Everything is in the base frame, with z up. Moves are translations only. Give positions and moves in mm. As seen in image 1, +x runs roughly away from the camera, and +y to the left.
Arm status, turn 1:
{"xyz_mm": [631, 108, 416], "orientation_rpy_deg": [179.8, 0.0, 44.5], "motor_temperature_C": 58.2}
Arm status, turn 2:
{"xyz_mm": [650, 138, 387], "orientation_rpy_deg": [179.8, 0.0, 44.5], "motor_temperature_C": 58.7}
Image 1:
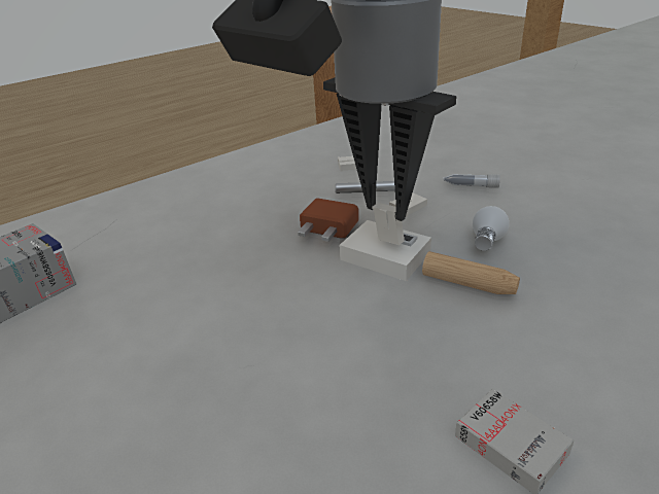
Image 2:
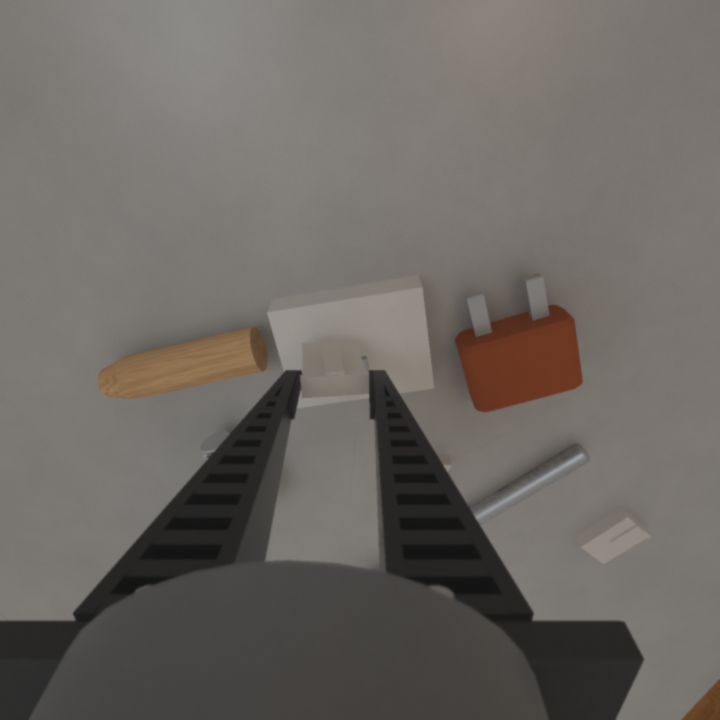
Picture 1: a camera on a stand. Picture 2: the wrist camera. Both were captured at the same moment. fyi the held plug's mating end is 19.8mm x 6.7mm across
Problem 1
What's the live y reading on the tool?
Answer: 138 mm
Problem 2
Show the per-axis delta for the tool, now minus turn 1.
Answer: [19, 30, -29]
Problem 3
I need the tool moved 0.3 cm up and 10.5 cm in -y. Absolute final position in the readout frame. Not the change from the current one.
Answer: [650, 33, 390]
